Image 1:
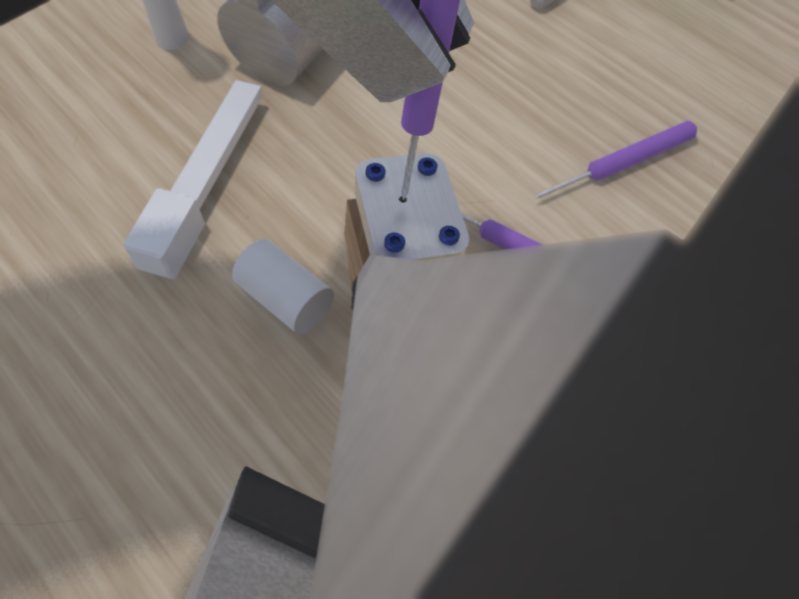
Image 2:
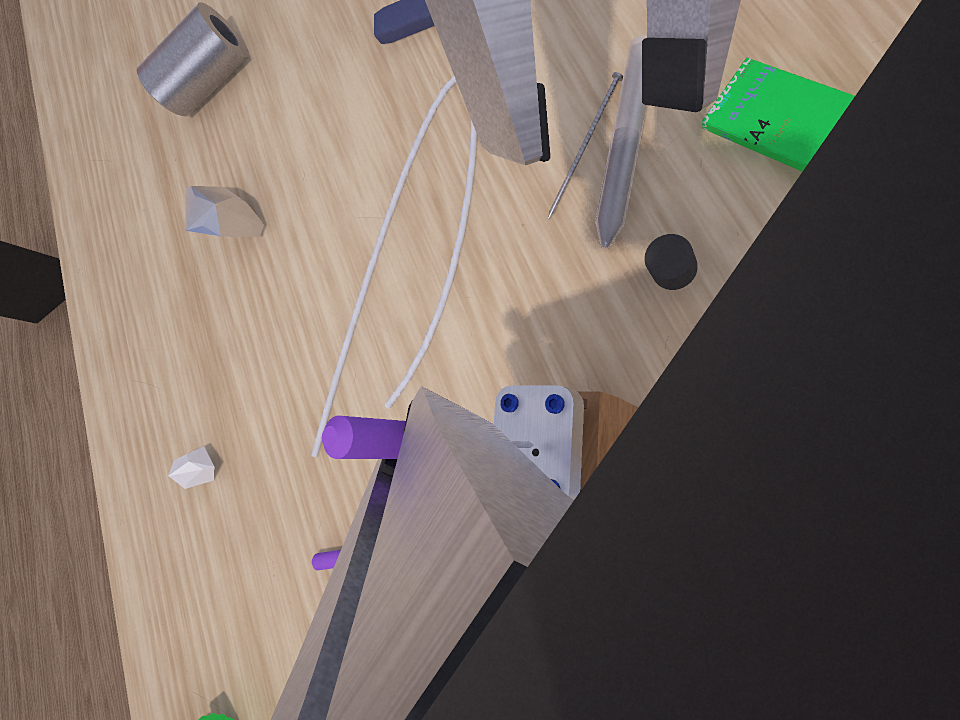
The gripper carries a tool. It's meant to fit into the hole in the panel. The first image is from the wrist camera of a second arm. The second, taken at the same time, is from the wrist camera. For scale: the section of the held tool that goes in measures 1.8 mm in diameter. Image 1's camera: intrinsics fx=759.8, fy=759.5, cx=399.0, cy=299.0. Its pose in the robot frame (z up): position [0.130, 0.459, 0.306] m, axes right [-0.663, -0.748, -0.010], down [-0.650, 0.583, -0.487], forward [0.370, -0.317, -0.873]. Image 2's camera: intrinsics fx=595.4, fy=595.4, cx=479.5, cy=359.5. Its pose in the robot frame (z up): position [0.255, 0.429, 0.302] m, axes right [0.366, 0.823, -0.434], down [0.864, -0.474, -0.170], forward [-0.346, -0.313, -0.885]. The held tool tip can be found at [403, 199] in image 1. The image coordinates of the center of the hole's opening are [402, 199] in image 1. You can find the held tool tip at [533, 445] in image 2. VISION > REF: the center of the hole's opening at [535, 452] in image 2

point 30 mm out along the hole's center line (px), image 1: [416, 122]
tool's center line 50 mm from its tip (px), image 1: [431, 49]
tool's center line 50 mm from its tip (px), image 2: [423, 440]
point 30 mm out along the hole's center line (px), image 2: [479, 447]
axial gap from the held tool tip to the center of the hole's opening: 0.3 cm
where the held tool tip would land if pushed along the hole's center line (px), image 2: [537, 445]
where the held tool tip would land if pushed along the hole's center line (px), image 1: [402, 205]
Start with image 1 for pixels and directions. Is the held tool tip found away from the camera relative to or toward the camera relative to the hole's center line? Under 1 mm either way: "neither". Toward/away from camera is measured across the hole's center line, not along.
toward
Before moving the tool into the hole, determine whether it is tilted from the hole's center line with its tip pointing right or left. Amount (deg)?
0°
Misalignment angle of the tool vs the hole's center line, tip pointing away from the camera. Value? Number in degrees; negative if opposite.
-2
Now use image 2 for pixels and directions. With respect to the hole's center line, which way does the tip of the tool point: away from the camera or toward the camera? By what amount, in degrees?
toward, 1°
